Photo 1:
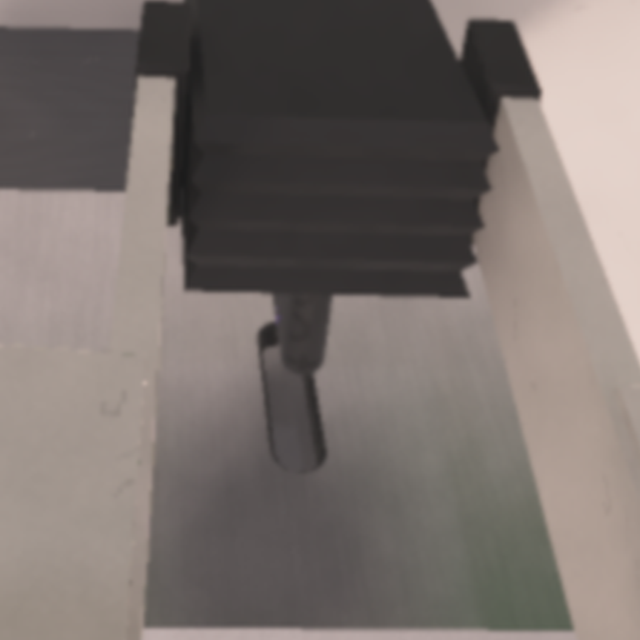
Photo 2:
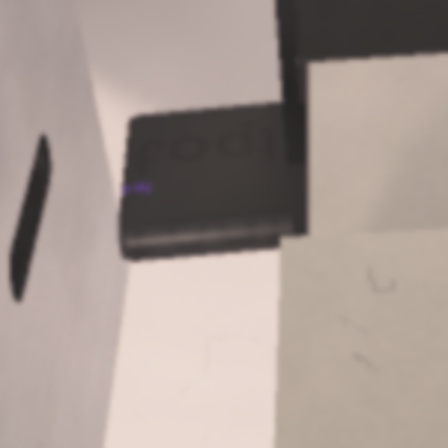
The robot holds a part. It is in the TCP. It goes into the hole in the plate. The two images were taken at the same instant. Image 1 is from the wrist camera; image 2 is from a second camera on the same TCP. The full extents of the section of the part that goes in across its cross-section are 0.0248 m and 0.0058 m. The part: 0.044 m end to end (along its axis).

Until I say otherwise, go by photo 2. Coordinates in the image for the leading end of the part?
(126, 185)
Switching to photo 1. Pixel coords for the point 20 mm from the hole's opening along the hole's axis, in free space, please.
(303, 285)
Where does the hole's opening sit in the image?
(290, 391)
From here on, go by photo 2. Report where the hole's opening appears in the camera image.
(31, 213)
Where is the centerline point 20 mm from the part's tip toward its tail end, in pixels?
(286, 170)
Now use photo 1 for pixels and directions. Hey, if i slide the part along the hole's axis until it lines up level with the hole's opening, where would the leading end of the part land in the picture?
(286, 369)
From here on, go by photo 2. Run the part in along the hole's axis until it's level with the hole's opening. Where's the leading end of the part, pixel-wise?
(37, 191)
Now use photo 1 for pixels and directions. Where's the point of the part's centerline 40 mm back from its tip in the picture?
(321, 66)
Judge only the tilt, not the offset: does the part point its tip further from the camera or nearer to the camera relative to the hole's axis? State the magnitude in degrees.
Nearer, 3°
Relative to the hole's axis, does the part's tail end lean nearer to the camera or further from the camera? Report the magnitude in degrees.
Further, 3°
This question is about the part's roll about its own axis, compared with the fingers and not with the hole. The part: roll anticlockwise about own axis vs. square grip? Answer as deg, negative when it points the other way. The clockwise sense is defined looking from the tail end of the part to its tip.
+3
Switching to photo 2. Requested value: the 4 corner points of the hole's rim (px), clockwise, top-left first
(43, 129), (52, 166), (18, 307), (7, 268)
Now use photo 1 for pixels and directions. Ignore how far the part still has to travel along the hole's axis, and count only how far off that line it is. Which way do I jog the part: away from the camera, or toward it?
toward
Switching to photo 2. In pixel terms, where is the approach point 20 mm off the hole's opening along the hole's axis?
(193, 202)
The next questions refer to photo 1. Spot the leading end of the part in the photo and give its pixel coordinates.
(293, 311)
